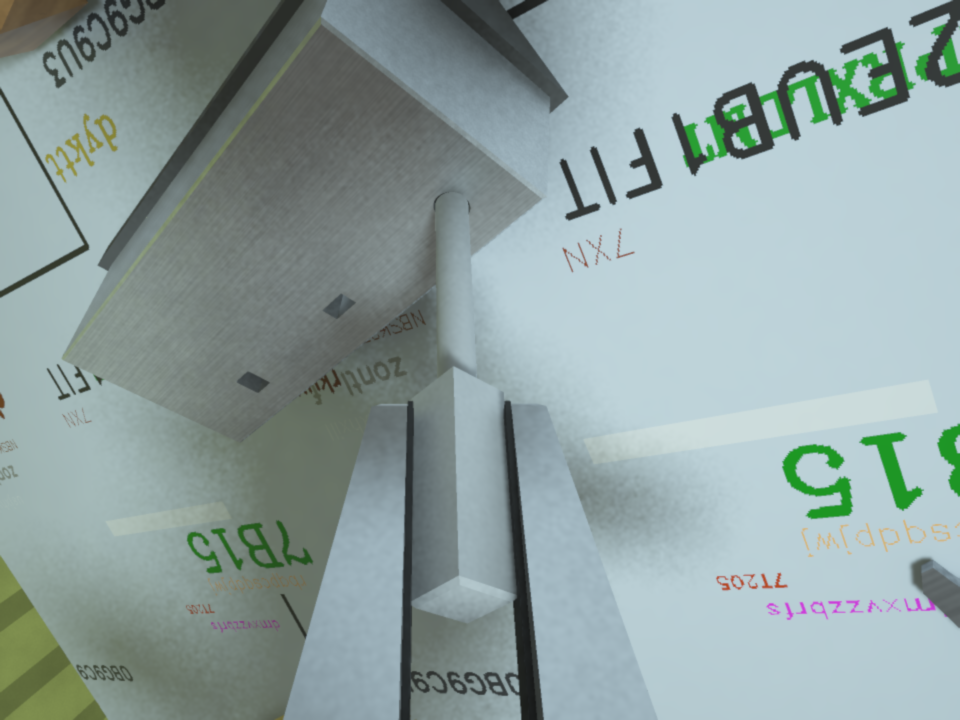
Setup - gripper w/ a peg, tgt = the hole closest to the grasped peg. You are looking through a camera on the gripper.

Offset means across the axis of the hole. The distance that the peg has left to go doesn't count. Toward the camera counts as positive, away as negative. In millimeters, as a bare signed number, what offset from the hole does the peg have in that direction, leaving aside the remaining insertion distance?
0.6

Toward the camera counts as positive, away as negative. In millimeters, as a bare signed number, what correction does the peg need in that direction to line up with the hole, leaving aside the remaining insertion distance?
-0.6

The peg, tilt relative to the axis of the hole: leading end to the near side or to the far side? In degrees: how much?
Far side, 1°

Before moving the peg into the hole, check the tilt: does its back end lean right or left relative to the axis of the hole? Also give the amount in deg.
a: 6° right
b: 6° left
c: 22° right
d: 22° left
a

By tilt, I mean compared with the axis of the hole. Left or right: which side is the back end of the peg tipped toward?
Right

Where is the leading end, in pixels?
[451, 205]

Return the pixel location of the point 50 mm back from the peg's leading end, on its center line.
[462, 573]

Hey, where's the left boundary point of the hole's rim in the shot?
[433, 204]

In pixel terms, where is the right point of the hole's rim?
[470, 210]

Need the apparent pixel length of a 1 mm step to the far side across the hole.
6.1

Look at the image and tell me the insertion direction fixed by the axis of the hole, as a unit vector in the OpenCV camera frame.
[0.07, -0.77, 0.64]

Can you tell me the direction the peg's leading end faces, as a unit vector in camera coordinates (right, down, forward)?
[-0.04, -0.77, 0.64]

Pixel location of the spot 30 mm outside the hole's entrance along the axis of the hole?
[424, 391]

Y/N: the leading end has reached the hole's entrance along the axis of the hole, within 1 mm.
Yes

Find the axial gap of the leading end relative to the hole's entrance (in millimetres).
0.4 mm

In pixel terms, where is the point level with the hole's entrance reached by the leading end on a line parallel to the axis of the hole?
[452, 203]

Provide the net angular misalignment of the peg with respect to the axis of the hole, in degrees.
6°
